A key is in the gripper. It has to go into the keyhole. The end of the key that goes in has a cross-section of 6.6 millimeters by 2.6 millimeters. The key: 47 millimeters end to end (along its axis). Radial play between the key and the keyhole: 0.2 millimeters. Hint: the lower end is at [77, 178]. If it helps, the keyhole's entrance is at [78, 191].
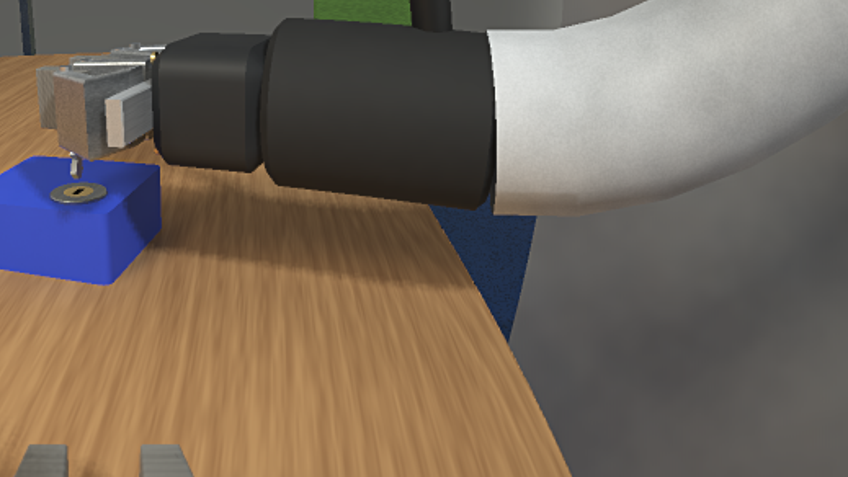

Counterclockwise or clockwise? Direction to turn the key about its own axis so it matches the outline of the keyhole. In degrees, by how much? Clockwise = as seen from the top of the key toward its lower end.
Can't tell exactly from this view: probably between 27.0 degrees clockwise and 21.0 degrees counterclockwise. I'd look again from closer, or from another side.

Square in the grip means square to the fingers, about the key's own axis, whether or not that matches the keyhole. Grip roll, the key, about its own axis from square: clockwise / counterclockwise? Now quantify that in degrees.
Hard to tell from this view: somewhere between 39.0 degrees clockwise and 9.0 degrees counterclockwise. I'd look again from closer, or from another side.

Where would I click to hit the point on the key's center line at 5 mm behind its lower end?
[76, 166]

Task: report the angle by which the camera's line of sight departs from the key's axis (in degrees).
71.8

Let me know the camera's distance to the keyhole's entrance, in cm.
28.0 cm

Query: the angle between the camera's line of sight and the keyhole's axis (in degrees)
70.6

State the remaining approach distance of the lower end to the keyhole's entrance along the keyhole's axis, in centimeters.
0.6 cm

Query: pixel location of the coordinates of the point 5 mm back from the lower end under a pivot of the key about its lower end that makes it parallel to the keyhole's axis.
[76, 166]
